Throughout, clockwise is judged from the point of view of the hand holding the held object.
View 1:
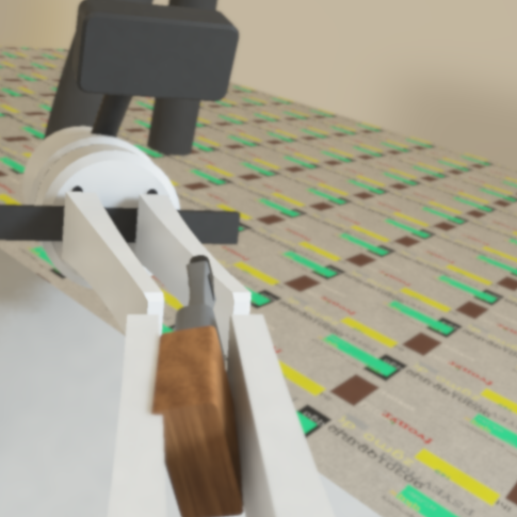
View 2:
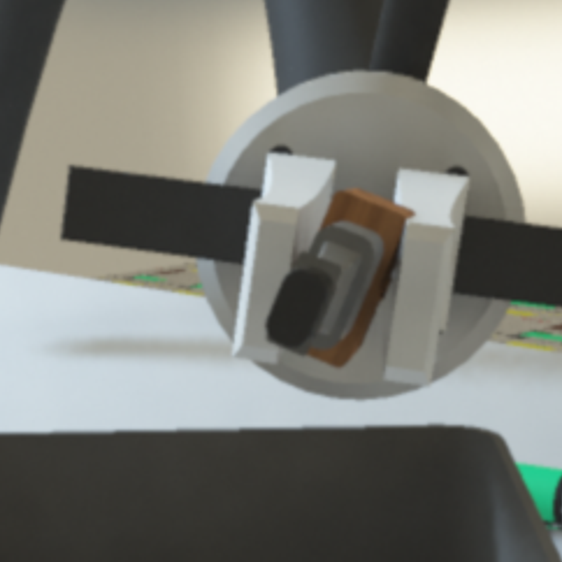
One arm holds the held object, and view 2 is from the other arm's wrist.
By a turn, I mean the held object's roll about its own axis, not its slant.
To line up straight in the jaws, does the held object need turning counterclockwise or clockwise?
Clockwise
